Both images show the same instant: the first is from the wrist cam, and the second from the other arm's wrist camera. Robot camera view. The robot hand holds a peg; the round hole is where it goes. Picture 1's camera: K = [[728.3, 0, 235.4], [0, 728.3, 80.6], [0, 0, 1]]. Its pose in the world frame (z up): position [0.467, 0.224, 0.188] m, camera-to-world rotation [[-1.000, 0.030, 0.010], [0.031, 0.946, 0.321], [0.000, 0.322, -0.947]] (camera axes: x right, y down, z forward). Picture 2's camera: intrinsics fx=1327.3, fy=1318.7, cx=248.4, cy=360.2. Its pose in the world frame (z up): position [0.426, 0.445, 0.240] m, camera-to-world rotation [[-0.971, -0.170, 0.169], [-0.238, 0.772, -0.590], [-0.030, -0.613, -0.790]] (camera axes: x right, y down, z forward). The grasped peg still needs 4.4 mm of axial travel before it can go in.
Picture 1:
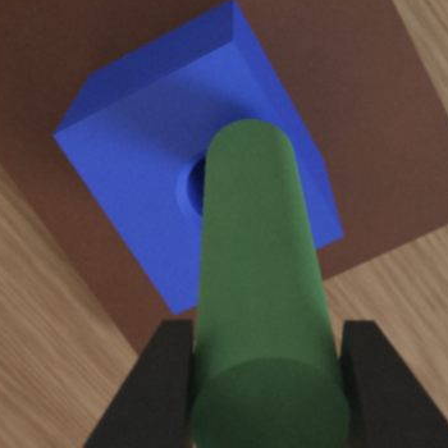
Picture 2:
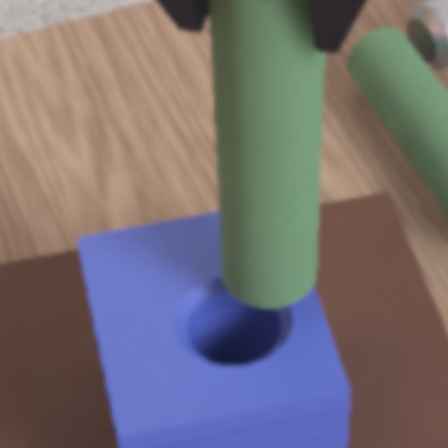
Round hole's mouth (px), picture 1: (228, 192)
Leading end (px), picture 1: (250, 160)
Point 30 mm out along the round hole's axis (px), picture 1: (226, 275)
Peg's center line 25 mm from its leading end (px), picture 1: (255, 223)
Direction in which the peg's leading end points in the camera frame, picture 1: [-0.01, -0.32, 0.95]
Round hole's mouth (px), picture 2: (233, 320)
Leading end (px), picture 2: (269, 272)
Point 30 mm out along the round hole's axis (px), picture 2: (226, 206)
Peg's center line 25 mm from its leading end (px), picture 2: (268, 175)
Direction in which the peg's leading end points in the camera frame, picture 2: [0.02, 0.61, 0.79]
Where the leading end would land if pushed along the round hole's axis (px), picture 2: (269, 287)
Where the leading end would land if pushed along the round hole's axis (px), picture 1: (250, 151)
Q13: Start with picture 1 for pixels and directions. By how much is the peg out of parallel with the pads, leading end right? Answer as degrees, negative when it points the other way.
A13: -0.9
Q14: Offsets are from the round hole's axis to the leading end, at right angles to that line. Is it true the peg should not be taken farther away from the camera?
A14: No
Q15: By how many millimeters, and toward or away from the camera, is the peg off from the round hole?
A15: 9.4 mm toward the camera.
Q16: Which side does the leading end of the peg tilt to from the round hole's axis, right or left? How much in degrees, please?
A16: 0.8° left
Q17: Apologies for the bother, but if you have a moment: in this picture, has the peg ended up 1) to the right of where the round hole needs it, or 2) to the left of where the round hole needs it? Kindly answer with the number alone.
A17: 1
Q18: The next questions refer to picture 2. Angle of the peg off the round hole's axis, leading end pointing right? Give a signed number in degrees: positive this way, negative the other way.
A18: -0.8
